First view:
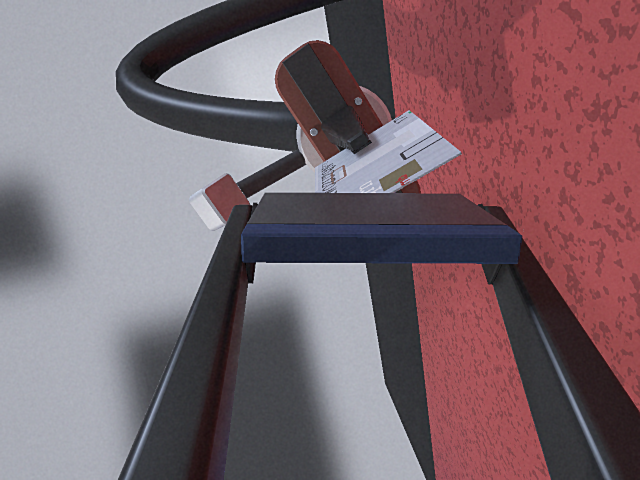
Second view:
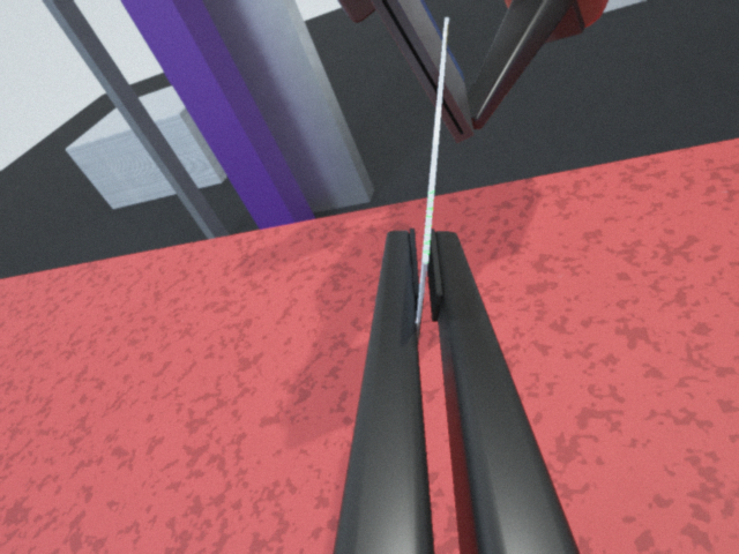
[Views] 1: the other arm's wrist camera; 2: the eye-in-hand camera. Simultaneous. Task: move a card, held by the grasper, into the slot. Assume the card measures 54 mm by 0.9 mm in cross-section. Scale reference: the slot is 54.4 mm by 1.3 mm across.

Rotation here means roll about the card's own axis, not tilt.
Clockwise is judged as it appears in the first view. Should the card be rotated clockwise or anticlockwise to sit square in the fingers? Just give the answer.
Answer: anticlockwise
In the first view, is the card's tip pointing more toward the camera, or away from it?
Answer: toward
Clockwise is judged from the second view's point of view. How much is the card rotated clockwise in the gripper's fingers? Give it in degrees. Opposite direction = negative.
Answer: -2
